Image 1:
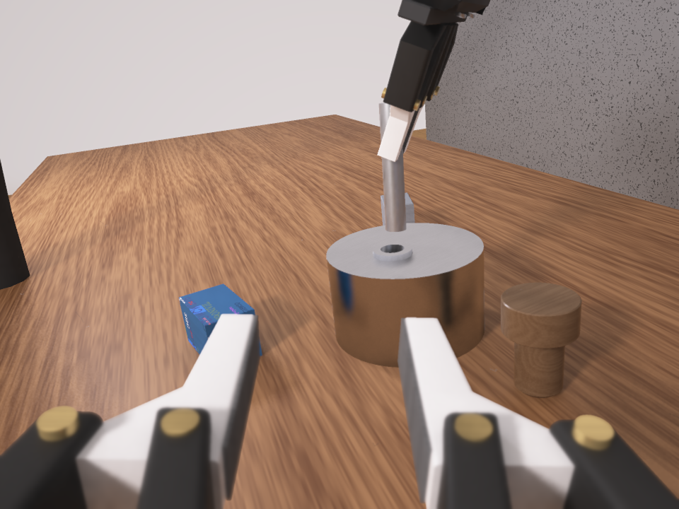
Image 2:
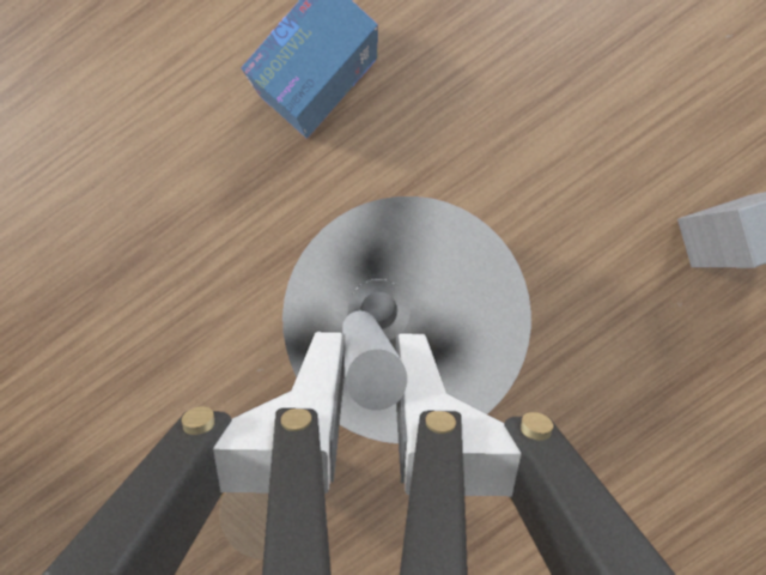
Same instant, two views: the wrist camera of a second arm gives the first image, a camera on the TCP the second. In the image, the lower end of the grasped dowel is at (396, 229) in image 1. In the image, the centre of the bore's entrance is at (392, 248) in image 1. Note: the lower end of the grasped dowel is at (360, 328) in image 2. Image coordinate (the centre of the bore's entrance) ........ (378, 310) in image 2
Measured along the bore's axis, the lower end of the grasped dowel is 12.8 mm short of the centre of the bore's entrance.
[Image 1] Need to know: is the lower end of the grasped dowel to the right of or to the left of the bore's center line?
Right
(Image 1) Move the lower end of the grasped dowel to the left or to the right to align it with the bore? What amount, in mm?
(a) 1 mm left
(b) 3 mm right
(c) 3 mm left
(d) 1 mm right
c
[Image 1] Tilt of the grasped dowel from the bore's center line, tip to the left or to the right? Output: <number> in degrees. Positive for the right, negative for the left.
-1
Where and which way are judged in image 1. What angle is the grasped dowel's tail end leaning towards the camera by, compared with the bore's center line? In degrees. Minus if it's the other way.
-4
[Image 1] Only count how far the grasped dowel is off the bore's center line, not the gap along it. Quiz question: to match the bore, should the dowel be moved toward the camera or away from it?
Away from it
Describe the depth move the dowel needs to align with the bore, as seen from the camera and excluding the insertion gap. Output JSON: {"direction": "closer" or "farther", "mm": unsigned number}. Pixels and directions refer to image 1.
{"direction": "farther", "mm": 7}
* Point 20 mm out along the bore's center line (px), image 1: (389, 212)
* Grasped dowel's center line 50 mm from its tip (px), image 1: (391, 128)
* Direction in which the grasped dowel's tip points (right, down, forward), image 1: [0.08, 0.95, 0.29]
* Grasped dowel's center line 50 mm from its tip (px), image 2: (371, 364)
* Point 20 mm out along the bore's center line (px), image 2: (380, 317)
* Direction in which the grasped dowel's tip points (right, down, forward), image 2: [-0.09, -0.05, 0.99]
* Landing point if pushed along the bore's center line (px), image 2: (361, 323)
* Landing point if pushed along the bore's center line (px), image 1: (397, 252)
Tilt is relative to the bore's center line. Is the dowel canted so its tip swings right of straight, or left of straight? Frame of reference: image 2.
Left
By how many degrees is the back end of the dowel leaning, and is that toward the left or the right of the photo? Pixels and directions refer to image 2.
4°, toward the right.
